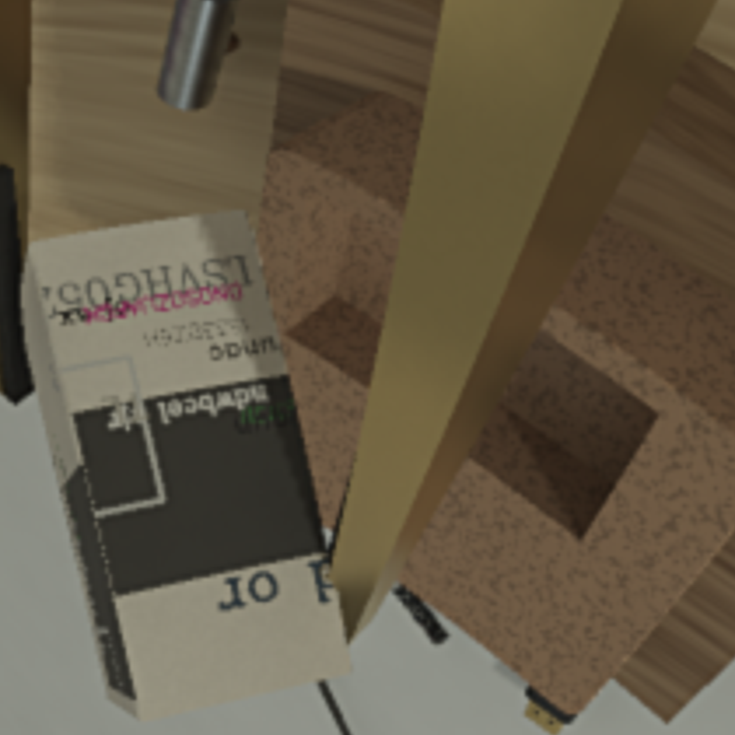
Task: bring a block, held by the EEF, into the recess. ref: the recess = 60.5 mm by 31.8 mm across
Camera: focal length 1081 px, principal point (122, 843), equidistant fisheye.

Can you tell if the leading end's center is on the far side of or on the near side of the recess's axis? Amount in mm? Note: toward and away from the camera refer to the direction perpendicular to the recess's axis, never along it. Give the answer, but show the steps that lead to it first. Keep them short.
Leading end at (271, 451), recess at (453, 364)
Gap along the axis ≈ 40.0 mm
Pushed straight in, it lands at (438, 308)
Its miss has a component of 27.2 px to the near side
Scale that way ≈ 4.53 px/mm
Offset = 27.2 / 4.53 = 6.0 mm
So: 6.0 mm to the near side
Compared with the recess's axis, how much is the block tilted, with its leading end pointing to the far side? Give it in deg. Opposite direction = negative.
-13
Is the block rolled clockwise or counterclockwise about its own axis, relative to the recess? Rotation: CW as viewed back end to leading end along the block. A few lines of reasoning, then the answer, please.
Across its leading end, its midline runs from (222, 248) to (316, 663)
Matched to the recess, that would run from (205, 307) to (348, 634)
So it's rolled about 32° clockwise
So: Clockwise
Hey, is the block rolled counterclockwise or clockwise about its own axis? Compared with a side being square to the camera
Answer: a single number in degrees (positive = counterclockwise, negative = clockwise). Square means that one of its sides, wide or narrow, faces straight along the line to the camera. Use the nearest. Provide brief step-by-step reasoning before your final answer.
Across its leading end, its midline runs from (222, 248) to (316, 663)
Square to the camera, that would run from (226, 243) to (310, 661)
So it's rolled about 5° counterclockwise
So: 5
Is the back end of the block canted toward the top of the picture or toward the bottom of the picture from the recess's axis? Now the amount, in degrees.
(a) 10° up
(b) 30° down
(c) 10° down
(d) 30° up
d
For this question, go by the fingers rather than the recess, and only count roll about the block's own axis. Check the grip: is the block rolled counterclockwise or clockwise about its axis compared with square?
Clockwise
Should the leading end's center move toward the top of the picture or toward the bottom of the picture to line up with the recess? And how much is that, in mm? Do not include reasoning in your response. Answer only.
7.8 mm down
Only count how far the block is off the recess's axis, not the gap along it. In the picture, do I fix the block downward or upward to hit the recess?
Fix it downward in the picture.
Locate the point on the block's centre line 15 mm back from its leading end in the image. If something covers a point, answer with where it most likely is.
(157, 473)
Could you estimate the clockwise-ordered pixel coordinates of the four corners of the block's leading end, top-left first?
(248, 213), (352, 669), (286, 657), (200, 277)
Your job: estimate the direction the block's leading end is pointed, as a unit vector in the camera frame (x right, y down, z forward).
[0.97, -0.25, 0.08]
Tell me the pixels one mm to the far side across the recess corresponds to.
4.4
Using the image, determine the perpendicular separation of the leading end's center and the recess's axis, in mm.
9.8
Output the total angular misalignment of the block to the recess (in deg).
33
